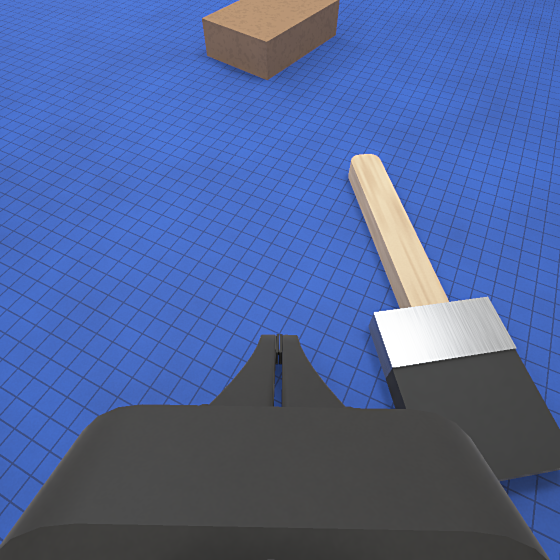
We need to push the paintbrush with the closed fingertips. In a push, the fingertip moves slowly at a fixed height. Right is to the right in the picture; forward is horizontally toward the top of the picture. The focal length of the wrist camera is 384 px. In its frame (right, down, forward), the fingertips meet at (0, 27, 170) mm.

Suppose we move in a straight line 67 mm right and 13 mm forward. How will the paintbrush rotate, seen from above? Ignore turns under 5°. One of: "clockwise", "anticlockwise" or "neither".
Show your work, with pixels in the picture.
The push goes from (279, 339) to (424, 315).
In the picture, it goes mostly right.
The center of mass is at (428, 315).
The push's line passes through the center of mass.
Pushing right, through the center of mass, slides it with almost no turn.
Answer: neither
